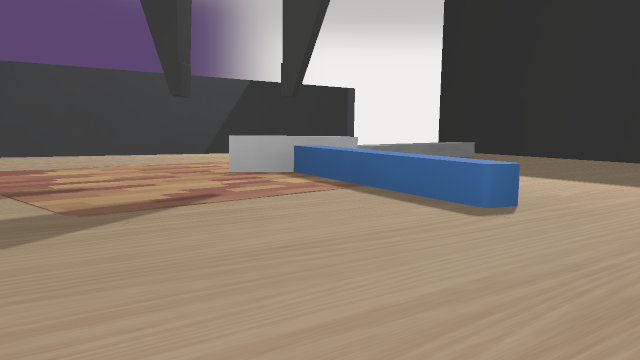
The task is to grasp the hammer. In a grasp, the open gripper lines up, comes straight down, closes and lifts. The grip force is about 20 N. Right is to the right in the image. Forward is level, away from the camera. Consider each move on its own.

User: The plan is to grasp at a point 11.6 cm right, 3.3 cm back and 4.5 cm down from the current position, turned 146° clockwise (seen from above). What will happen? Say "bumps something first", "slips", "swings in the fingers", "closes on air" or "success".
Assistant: swings in the fingers

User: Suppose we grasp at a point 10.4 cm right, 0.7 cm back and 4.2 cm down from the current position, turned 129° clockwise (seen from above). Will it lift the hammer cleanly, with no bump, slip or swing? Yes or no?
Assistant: No

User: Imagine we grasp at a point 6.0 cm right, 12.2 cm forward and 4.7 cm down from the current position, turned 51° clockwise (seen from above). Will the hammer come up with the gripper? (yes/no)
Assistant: yes

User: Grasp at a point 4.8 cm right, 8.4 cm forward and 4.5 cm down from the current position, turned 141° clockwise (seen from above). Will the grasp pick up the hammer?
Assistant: Yes.

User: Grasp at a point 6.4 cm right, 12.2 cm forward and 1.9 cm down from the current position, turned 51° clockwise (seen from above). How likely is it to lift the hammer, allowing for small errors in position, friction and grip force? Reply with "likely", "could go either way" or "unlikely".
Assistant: unlikely

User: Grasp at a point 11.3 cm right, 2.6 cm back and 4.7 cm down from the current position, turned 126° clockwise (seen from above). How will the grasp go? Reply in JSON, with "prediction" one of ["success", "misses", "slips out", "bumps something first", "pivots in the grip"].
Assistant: {"prediction": "pivots in the grip"}

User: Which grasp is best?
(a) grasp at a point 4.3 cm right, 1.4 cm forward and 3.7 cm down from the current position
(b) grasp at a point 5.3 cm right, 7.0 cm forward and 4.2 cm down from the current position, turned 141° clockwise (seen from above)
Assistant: (b)

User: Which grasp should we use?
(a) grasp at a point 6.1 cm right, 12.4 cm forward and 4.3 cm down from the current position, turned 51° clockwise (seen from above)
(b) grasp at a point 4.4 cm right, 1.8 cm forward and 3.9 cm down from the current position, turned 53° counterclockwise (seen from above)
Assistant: (a)

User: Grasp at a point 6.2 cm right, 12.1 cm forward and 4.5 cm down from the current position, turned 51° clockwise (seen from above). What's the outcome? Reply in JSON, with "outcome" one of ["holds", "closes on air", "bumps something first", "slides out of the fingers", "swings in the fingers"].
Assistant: {"outcome": "holds"}

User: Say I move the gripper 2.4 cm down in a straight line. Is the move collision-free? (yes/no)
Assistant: yes
